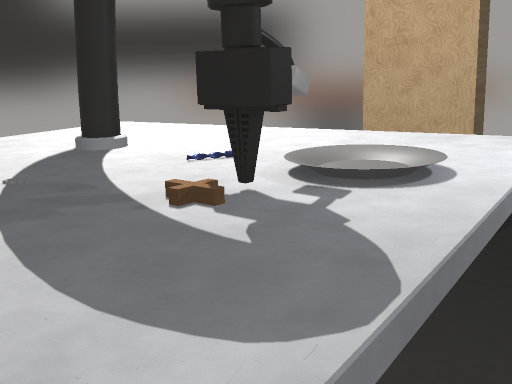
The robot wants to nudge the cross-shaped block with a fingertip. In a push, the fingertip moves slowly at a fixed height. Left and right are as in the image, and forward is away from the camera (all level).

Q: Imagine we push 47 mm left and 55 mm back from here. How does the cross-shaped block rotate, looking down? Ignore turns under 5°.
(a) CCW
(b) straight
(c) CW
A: c
